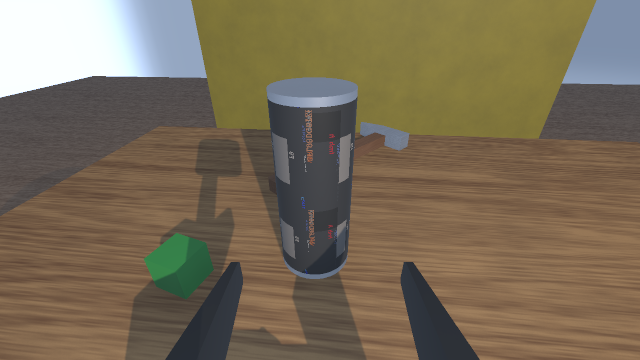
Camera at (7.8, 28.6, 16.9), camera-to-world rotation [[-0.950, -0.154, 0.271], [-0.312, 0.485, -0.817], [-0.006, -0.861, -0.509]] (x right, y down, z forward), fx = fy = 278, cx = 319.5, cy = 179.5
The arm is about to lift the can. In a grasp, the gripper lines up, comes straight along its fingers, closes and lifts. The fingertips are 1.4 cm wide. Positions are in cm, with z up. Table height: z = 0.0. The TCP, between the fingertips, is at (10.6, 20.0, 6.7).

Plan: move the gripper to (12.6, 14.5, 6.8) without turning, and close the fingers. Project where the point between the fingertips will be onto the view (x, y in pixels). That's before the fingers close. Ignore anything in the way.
(317, 197)

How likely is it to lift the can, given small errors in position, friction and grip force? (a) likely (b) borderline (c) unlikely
c

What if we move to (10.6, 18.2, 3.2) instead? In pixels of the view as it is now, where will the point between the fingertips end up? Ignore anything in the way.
(330, 290)
